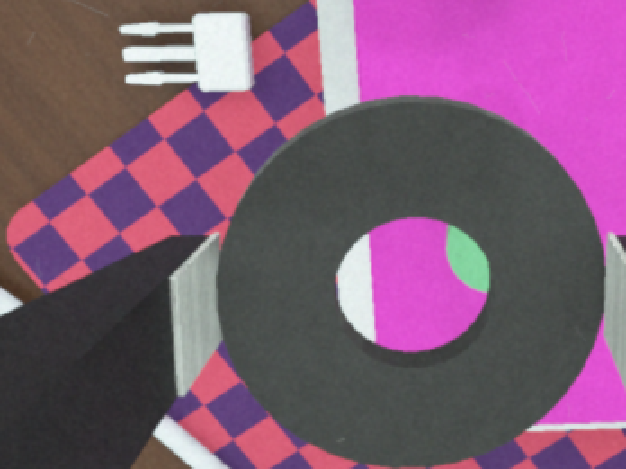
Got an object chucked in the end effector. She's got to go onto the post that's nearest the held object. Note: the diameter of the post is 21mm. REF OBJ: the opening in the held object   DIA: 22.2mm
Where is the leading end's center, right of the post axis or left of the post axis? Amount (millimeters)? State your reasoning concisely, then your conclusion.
Leading end at (413, 280), post at (495, 247)
Gap along the axis ≈ 65.8 mm
Pushed straight on, it lands at (428, 168)
Its miss has a component of 66.9 px left
Scale that way ≈ 4.72 px/mm
Offset = 66.9 / 4.72 = 14.2 mm
So: Left, 14.2 mm
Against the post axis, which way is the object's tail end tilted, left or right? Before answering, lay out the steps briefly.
Leading end at (413, 280)
10 mm back along its center line: (416, 306)
If it were straight, that would be at (409, 306)
The difference has a component of 7.1 px right
At about 7.48 px/mm, that's 7.1 / 7.48 = 0.9 mm
Its tail end leans asin(0.9 / 10) = 5° that way, so its leading end points left
So: Right
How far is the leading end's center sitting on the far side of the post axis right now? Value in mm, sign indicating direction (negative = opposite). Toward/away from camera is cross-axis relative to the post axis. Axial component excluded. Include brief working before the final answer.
Leading end at (413, 280), post at (495, 247)
Gap along the axis ≈ 65.8 mm
Pushed straight on, it lands at (428, 168)
Its miss has a component of 79.3 px towards the camera
Scale that way ≈ 4.53 px/mm
Offset = 79.3 / 4.53 = 17.5 mm
So: -17.5
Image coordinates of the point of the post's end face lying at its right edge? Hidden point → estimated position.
(544, 247)
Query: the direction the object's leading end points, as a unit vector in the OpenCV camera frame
[-0.10, -0.25, 0.96]
